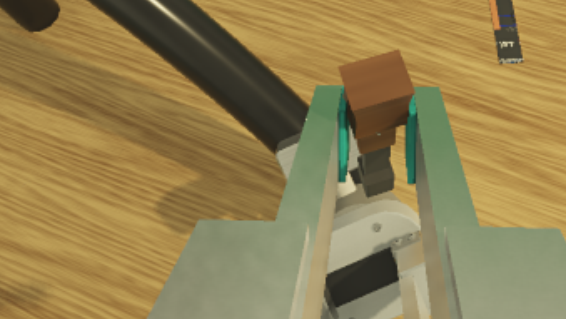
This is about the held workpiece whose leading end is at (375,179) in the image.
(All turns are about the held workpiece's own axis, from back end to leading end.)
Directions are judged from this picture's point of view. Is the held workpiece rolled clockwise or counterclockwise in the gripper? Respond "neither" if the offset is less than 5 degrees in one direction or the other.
Counterclockwise
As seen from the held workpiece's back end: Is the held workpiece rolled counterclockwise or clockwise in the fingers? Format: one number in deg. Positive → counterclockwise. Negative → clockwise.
18
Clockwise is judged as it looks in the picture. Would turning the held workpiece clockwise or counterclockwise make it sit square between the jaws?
Clockwise
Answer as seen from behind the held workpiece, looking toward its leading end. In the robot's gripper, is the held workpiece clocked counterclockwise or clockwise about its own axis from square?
Counterclockwise
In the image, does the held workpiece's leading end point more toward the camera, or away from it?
Away
